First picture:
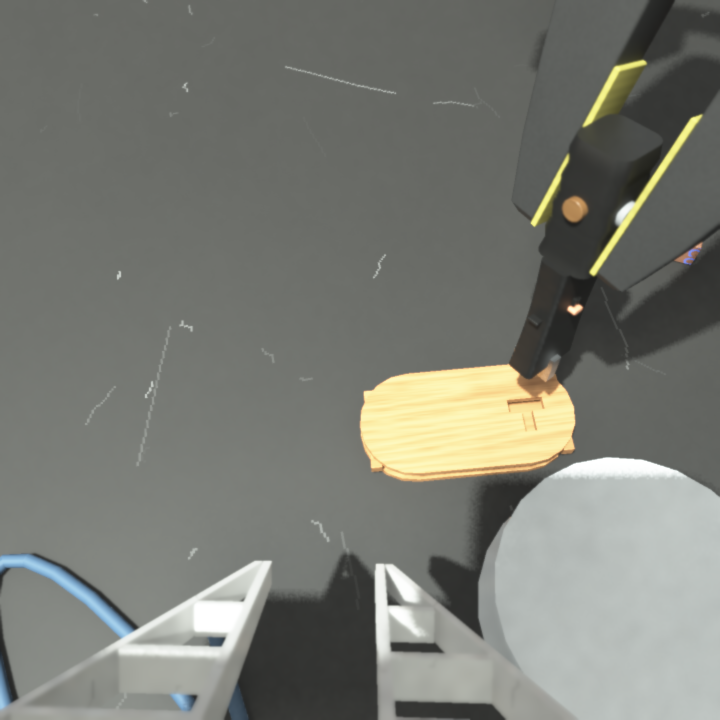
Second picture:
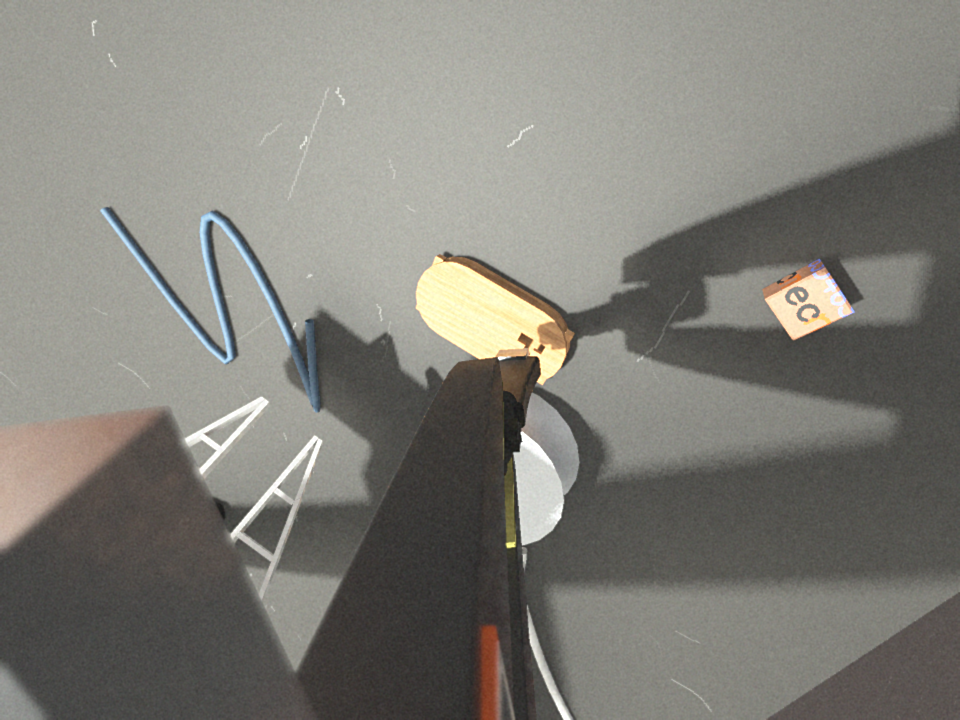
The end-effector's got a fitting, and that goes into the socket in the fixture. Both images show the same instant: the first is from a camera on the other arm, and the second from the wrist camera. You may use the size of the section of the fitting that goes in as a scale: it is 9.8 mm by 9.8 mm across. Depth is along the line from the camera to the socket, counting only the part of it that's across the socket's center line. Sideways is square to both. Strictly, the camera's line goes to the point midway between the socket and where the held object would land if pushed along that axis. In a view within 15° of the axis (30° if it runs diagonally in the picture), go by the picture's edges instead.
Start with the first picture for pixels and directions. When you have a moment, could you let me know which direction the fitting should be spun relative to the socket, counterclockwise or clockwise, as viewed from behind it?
Clockwise
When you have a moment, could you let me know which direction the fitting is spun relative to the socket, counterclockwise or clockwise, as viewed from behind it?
Counterclockwise
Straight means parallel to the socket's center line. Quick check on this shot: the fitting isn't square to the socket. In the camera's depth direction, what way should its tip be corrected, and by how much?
Away from the camera, 11°
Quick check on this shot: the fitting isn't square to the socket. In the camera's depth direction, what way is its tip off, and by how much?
Toward the camera, 11°
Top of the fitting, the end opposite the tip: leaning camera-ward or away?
Away
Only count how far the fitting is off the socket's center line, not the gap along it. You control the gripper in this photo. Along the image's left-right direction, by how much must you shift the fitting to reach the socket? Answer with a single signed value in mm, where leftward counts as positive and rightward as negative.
-3.1 mm
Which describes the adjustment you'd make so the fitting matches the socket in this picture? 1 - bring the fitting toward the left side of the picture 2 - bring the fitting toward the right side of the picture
2
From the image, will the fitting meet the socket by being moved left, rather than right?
No
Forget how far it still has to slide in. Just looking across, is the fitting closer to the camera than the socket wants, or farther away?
farther away
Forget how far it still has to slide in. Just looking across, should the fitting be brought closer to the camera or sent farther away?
closer
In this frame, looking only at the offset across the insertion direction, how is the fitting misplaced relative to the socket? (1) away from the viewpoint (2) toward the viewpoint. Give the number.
1
